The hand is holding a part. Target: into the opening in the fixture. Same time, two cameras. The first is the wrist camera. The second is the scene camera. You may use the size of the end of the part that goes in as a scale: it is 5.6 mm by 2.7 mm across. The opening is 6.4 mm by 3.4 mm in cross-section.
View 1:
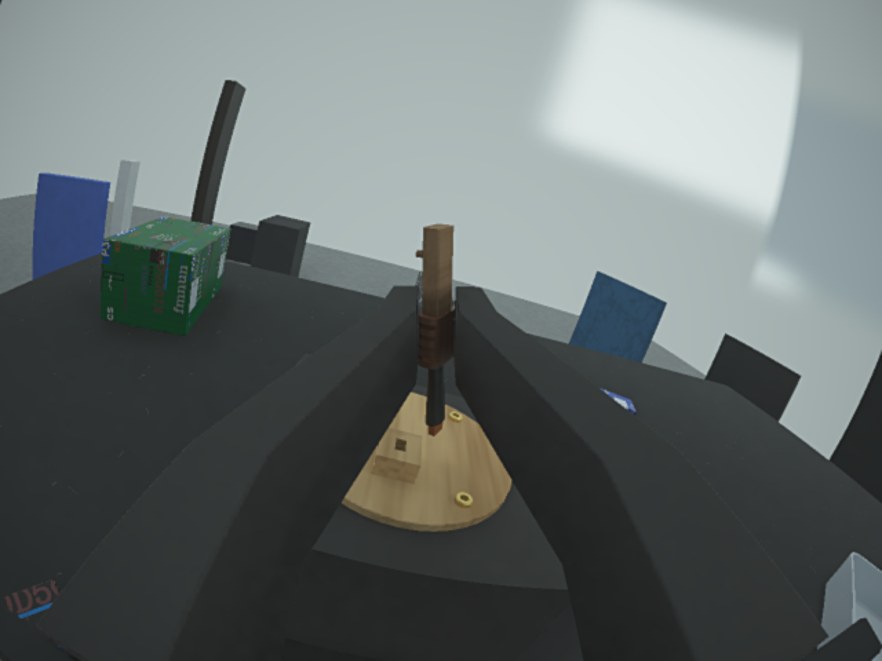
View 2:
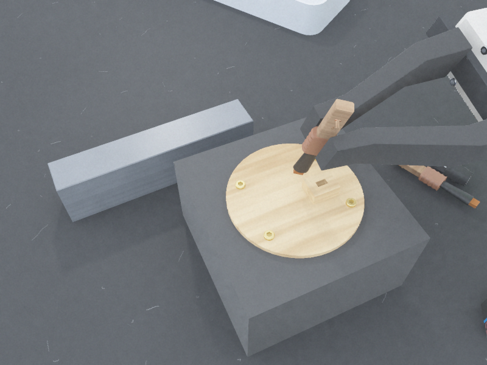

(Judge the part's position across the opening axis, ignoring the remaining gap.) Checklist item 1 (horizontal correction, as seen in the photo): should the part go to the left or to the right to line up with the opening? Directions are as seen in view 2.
Right
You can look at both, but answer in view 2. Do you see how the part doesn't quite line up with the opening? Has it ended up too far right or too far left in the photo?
It's ended up too far left.
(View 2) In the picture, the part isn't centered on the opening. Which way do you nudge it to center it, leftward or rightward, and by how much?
Rightward, 14 mm
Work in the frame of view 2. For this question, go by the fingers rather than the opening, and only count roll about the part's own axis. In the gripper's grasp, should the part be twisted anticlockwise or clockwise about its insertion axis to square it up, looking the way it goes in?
Anticlockwise
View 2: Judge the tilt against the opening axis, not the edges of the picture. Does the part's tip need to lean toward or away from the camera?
It needs to lean toward the camera.
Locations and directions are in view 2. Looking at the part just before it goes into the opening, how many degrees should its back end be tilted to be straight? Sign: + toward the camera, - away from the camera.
-10°
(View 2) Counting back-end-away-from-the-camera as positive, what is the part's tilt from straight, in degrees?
-10 degrees
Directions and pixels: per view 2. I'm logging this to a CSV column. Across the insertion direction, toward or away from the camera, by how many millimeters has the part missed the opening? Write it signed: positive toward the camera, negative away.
-3
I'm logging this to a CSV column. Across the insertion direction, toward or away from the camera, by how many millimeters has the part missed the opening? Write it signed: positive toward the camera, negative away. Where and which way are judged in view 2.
-3
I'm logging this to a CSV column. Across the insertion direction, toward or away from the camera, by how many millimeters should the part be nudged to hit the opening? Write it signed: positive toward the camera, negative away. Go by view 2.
3
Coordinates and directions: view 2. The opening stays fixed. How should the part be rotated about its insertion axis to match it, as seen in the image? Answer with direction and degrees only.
counterclockwise 30 degrees
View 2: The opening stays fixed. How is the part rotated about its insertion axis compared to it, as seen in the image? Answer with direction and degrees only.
clockwise 30 degrees
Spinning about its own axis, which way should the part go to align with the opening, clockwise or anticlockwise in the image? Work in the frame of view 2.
It should go anticlockwise.
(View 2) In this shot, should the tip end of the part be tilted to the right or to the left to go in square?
It should be tilted to the right.
